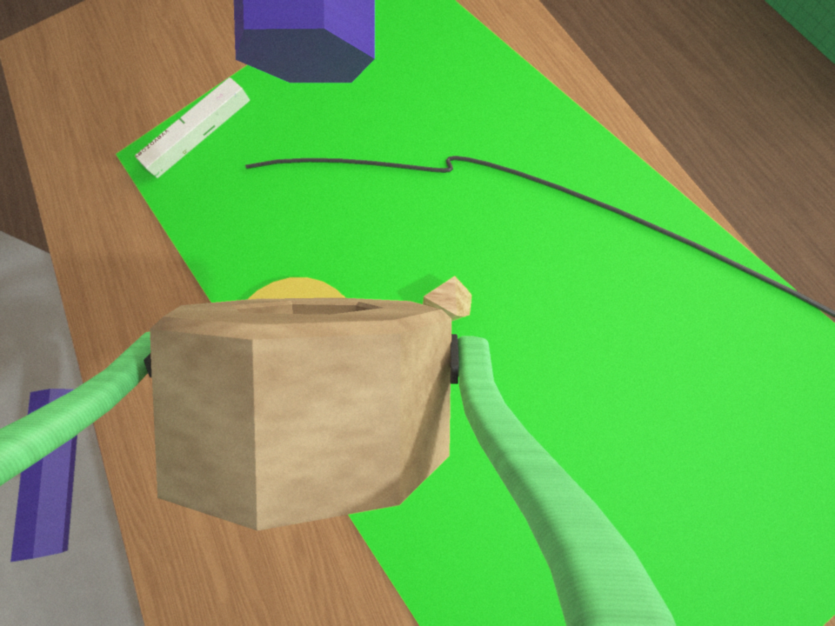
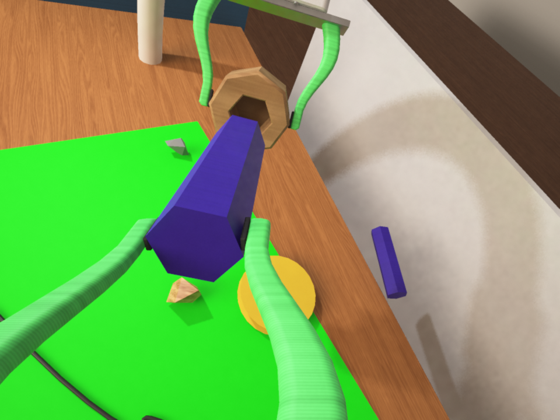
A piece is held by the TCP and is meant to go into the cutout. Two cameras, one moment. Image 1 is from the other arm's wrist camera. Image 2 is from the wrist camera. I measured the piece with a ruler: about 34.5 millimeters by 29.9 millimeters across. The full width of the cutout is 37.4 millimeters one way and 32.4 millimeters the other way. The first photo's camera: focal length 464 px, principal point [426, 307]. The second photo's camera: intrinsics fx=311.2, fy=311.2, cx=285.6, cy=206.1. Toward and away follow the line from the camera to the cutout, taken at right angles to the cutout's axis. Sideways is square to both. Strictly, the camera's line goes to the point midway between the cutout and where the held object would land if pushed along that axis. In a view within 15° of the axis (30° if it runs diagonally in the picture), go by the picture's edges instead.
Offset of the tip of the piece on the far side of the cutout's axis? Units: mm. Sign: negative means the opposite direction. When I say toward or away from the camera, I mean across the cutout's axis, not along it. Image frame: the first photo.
0
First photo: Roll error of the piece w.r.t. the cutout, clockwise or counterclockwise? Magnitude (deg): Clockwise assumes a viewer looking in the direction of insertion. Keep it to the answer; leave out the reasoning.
0°
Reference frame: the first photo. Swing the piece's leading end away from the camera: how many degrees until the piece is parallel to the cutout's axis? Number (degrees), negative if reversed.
0
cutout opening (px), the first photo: [307, 306]
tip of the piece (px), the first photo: [304, 59]
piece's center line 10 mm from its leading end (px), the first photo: [304, 16]
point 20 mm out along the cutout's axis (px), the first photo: [306, 227]
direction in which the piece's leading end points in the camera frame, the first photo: [-0.01, 1.00, 0.10]
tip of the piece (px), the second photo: [240, 139]
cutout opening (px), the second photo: [250, 117]
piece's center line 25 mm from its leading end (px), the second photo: [235, 151]
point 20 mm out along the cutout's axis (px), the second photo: [247, 123]
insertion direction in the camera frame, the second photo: [0.01, -0.50, 0.87]
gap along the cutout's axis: 61 mm
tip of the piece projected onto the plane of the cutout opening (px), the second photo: [250, 117]
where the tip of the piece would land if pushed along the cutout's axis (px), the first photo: [308, 306]
